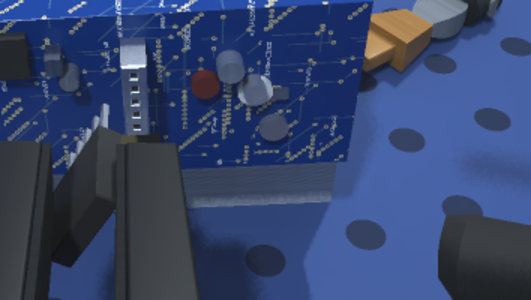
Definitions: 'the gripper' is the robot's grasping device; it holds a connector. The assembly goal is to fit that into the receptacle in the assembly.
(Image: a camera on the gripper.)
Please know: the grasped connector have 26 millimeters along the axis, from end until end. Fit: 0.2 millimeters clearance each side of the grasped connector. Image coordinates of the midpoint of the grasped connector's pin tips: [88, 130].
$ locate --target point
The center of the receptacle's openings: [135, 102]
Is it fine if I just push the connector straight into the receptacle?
Not yet. Swing the connector's tail end 2° further from the camera, pivoting on its tip. Turn it 31° anticlockwise, as seen from its tail end. Move the connector 9.5 mm to the right and 3.7 mm further from the camera. Then push it straight in.
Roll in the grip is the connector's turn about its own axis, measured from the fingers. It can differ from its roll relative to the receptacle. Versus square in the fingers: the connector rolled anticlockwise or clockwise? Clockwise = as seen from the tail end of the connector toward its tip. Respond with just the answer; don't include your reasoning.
clockwise
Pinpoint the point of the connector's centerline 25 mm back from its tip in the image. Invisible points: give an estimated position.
[83, 229]
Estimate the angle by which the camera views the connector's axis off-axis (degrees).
41°
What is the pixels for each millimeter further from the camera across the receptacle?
3.6
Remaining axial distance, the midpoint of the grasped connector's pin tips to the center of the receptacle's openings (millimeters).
12.3 mm
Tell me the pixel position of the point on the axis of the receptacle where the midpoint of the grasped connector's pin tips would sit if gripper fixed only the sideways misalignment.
[137, 144]
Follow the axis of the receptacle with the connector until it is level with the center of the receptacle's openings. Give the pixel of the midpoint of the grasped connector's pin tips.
[89, 89]
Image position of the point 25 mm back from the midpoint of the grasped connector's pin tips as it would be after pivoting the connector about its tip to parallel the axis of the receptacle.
[85, 233]
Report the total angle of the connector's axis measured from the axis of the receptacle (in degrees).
2°
